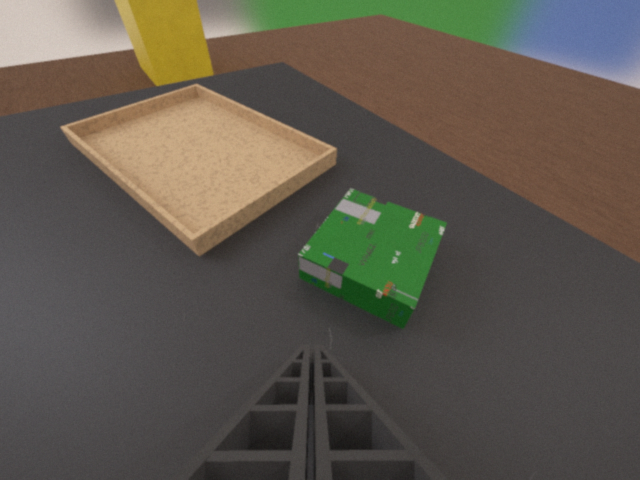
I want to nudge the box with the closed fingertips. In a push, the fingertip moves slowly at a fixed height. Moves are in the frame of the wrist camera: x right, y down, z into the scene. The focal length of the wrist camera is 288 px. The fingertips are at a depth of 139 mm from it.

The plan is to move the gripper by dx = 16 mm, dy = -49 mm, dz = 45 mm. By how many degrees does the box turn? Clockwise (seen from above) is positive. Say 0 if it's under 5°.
25
